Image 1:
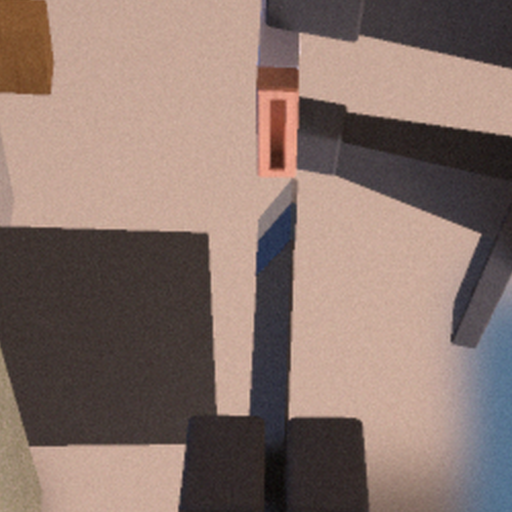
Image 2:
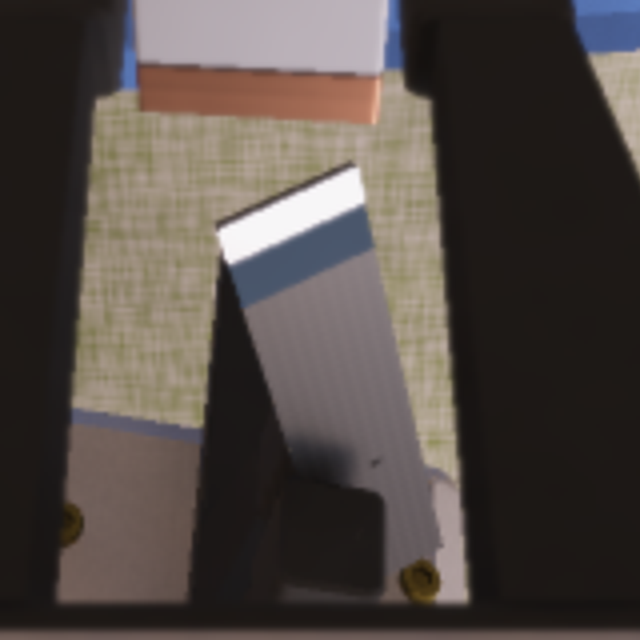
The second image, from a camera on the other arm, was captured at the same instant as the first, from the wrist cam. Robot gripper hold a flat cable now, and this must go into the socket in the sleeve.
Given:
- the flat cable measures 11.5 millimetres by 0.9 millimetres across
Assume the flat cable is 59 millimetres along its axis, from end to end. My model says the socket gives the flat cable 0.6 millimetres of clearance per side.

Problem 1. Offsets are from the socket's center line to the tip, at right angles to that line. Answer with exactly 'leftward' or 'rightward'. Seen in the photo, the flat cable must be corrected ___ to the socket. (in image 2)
leftward
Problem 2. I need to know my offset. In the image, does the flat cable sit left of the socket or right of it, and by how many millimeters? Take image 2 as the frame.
Right of it, 2.0 mm
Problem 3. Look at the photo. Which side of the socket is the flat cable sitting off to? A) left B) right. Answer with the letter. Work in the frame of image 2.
B
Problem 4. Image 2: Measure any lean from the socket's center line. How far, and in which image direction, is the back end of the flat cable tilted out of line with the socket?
11.0° to the right
